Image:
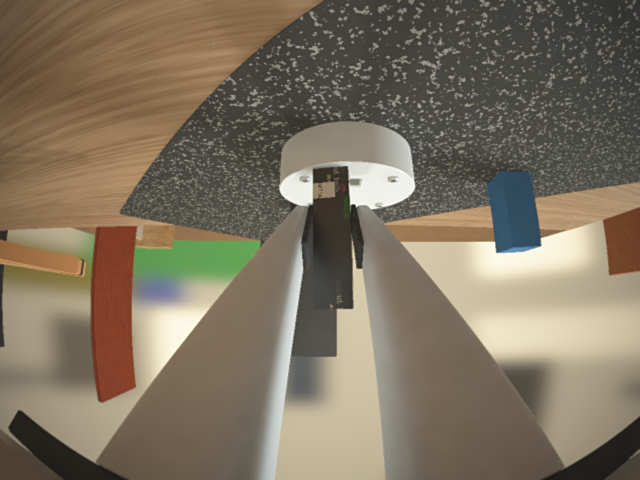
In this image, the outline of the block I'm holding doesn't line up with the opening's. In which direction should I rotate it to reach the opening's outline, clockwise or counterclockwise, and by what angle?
Clockwise, 8°.

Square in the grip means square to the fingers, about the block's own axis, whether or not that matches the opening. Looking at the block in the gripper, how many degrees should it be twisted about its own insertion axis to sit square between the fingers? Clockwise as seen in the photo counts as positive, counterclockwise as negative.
8°

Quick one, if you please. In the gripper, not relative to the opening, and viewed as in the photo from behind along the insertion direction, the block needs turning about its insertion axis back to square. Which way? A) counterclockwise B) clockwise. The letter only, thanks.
B

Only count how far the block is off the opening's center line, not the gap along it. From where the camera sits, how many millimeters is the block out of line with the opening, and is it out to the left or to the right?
4.4 mm, to the left

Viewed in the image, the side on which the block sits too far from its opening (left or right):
Left

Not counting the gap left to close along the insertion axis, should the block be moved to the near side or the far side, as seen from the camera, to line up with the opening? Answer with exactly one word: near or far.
far

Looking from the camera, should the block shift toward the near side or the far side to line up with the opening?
Far side
